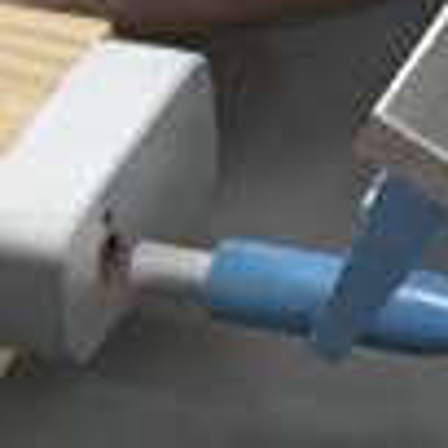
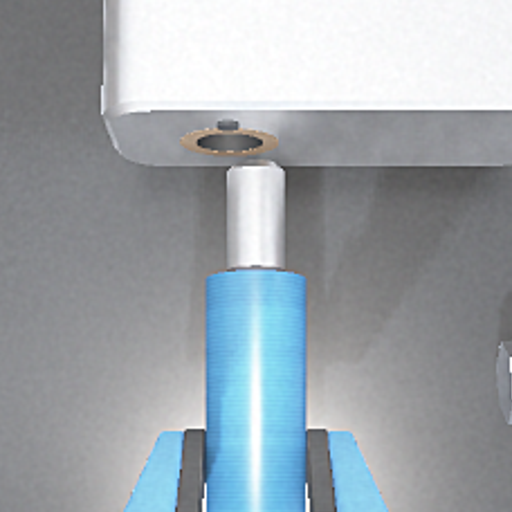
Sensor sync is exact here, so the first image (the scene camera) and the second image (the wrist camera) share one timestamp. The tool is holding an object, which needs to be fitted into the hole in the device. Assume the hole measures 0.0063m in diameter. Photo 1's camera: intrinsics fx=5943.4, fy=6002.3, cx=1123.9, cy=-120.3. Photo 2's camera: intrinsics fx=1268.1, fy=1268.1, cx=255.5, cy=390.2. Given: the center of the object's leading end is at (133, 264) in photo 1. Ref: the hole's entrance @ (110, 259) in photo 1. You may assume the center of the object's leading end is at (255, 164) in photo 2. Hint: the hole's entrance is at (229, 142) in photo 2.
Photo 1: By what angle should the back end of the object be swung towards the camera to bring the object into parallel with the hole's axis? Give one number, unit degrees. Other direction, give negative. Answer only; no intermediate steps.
0

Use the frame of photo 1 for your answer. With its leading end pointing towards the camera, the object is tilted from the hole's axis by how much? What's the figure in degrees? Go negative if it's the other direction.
0

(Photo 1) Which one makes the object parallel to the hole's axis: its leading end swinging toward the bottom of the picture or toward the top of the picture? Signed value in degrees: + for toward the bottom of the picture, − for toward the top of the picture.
0

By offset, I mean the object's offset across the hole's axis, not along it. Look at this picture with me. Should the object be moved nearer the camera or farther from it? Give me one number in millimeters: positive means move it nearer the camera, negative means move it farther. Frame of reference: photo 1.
+3 mm
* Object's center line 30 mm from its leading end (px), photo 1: (376, 307)
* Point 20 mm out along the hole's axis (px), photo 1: (271, 287)
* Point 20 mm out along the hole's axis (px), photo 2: (229, 355)
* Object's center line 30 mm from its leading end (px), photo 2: (255, 481)
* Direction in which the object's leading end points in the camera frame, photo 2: [0.00, -1.00, 0.09]
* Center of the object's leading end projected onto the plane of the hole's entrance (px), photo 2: (255, 148)
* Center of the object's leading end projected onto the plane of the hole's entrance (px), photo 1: (121, 261)
